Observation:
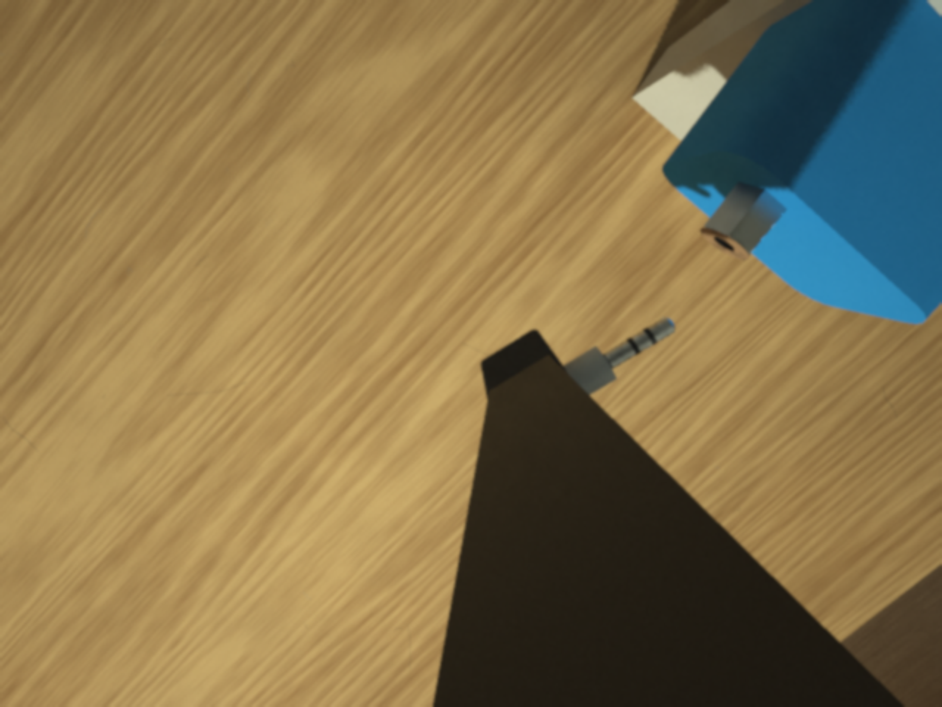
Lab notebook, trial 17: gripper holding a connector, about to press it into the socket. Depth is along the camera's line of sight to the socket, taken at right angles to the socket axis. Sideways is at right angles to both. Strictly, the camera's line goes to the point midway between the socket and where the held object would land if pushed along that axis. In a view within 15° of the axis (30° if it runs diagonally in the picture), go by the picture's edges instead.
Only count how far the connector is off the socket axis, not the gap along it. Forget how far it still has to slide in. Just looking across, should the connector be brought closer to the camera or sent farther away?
closer

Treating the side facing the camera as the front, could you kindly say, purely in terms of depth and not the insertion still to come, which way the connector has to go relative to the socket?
Toward the front

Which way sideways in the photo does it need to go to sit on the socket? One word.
left

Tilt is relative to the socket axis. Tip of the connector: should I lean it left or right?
Left.

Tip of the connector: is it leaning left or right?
Right.
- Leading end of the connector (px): (671, 323)
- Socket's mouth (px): (724, 243)
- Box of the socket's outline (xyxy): [713, 236, 734, 250]
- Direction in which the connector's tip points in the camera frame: [0.84, -0.52, -0.12]
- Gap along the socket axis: 16.3 mm
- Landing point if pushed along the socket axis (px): (730, 251)
